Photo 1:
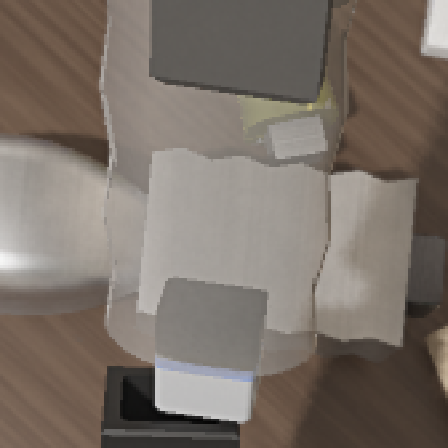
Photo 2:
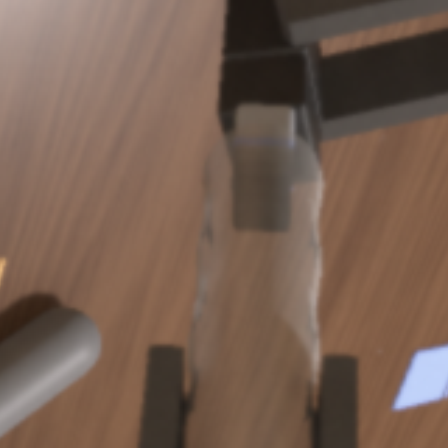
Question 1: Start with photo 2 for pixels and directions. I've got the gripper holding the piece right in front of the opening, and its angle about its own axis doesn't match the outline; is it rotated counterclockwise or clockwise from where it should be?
It's rotated 10° clockwise from where it should be.

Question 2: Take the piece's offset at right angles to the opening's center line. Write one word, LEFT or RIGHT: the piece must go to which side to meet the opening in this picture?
RIGHT

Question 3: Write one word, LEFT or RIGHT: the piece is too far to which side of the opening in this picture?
LEFT

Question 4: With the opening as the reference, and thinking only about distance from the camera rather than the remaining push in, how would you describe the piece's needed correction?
Further from the camera
